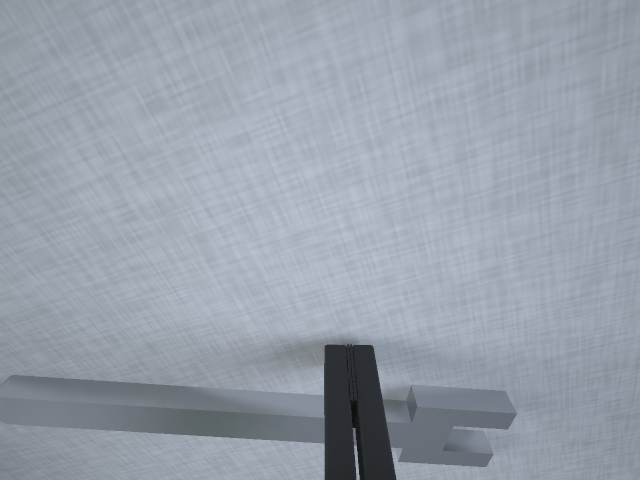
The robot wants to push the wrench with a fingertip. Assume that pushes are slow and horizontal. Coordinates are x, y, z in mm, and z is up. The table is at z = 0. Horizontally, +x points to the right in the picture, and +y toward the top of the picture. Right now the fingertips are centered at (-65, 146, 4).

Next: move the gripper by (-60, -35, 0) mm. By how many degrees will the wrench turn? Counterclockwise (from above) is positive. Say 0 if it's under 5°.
10

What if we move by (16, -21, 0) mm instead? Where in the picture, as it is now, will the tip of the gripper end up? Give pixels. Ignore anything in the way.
(387, 396)

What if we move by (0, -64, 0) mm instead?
(342, 457)
